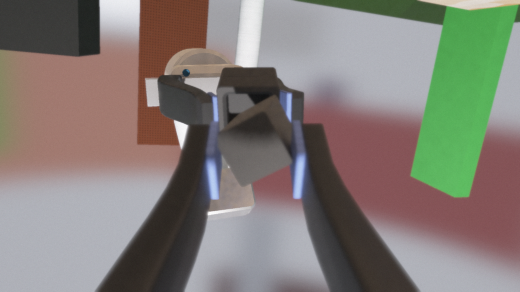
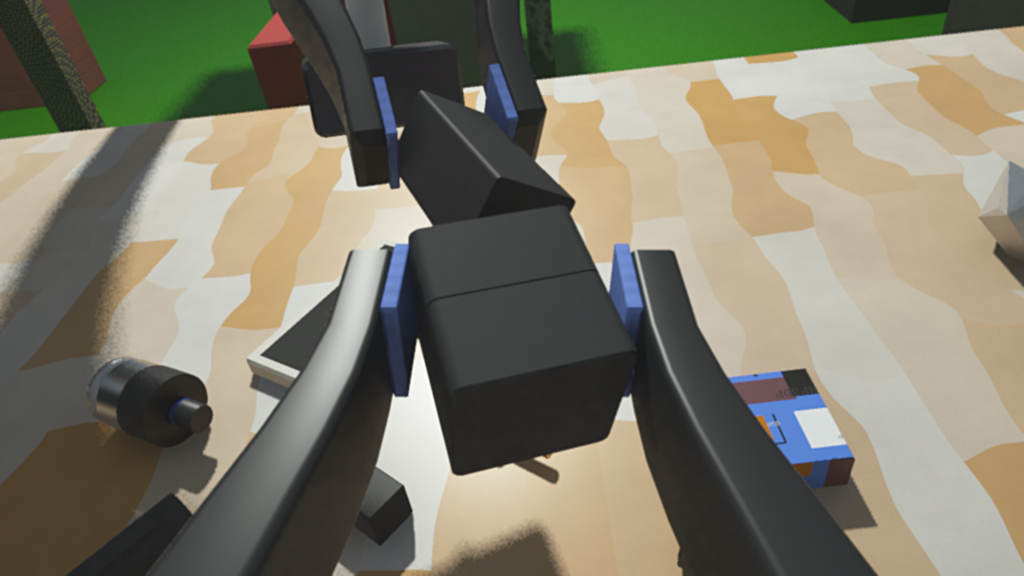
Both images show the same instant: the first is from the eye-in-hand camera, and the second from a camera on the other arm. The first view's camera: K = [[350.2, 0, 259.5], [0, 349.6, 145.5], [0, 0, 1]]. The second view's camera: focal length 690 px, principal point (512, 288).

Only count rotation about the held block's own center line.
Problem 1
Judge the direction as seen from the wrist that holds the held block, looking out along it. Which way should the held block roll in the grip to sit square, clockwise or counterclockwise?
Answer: clockwise
